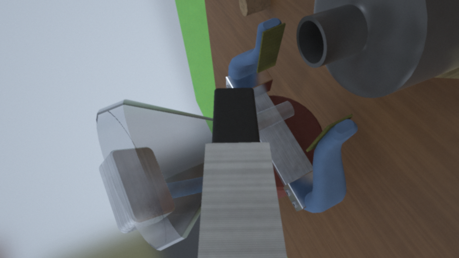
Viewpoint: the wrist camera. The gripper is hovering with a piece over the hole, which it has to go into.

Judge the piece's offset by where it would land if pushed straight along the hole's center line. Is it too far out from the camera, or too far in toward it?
Too far out from the camera, 8 mm.
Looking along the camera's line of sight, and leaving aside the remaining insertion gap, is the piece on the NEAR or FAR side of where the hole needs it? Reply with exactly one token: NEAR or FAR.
FAR
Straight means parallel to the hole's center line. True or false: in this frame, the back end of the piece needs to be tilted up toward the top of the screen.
True
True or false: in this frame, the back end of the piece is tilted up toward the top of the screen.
False
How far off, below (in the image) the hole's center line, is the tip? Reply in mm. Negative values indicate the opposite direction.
25
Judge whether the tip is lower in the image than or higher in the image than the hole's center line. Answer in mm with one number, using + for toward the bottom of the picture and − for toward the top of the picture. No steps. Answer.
25
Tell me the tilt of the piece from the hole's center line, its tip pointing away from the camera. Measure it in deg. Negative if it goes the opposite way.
-2
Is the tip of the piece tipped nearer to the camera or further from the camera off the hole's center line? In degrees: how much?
nearer, 2 deg
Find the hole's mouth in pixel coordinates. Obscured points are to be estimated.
x=310, y=42
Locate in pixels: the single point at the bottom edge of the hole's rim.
x=316, y=63
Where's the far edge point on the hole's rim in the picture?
x=300, y=48
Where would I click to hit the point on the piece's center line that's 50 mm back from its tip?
x=191, y=152
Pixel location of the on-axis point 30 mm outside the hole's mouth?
x=249, y=61
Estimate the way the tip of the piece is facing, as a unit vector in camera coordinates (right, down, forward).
[0.90, -0.40, 0.15]
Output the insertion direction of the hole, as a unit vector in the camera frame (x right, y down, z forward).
[0.92, -0.33, 0.20]
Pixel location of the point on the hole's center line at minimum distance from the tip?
x=280, y=51
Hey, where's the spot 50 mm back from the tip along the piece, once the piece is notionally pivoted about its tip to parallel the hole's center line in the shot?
x=188, y=144
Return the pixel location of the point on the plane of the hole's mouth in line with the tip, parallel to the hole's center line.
x=317, y=98
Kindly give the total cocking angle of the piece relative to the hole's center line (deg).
5 deg
